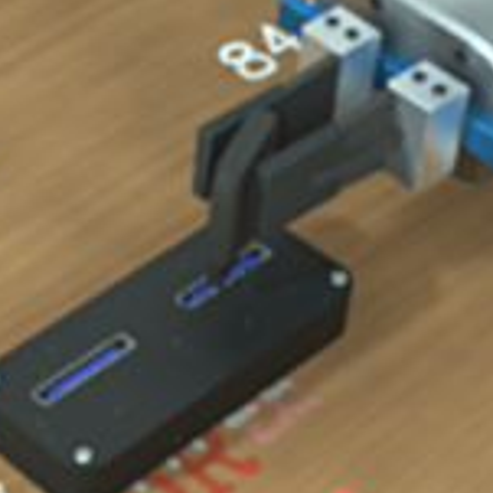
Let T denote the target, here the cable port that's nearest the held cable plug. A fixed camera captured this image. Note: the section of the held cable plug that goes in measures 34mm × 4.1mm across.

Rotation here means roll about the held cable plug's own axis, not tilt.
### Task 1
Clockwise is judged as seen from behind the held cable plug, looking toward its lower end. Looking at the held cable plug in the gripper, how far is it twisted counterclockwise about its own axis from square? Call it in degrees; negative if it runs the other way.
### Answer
25
